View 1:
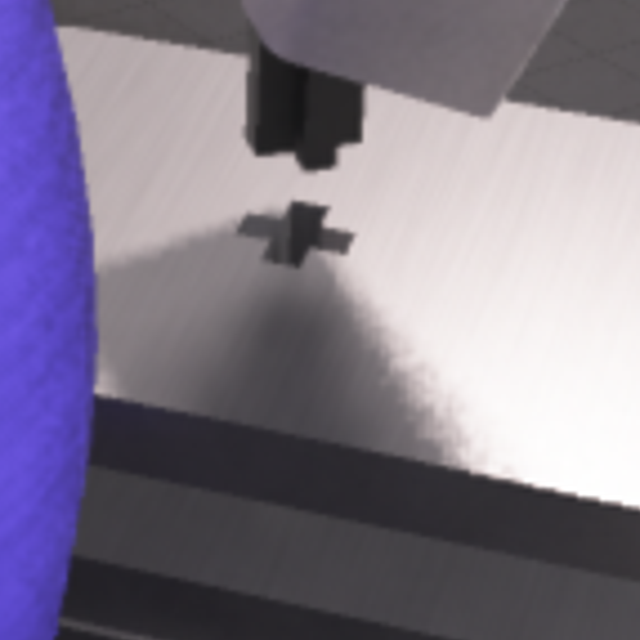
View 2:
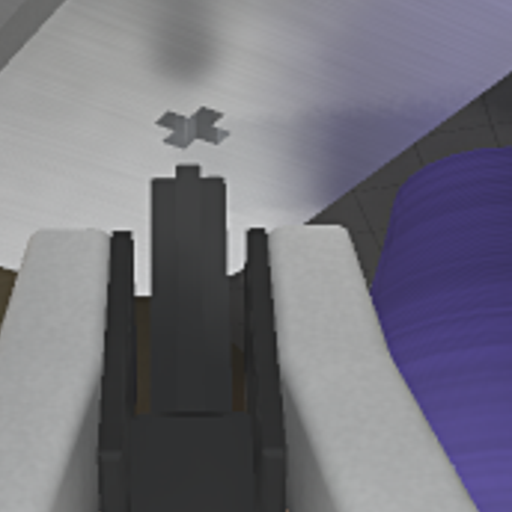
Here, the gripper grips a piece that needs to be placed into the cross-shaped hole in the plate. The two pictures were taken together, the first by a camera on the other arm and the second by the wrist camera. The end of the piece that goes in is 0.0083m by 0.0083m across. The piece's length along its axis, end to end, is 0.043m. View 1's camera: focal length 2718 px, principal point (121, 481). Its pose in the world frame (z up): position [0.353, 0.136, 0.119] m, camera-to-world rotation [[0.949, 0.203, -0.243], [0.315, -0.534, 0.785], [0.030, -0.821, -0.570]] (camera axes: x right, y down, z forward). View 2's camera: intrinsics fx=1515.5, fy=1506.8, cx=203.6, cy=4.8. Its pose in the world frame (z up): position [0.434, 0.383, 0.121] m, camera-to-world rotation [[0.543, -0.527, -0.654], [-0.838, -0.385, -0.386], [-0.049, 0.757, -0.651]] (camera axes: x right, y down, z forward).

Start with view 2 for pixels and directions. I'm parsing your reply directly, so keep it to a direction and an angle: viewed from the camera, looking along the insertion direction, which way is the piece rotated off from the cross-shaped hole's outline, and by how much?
counterclockwise 33°
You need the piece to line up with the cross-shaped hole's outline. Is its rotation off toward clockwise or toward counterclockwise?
It's off toward counterclockwise.
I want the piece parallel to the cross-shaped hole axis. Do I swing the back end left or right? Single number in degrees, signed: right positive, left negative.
0
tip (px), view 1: (302, 144)
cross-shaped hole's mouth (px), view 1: (296, 233)
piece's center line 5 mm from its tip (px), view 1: (306, 86)
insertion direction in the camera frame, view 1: [0.00, 0.78, 0.63]
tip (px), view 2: (188, 181)
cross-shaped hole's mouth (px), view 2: (193, 128)
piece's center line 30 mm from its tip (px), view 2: (191, 437)
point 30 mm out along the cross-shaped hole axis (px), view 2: (197, 370)
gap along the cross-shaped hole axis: 7 mm
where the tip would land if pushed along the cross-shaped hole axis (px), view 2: (187, 126)
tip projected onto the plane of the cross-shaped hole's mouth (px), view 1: (298, 228)
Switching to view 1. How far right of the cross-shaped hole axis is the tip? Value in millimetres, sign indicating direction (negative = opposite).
0
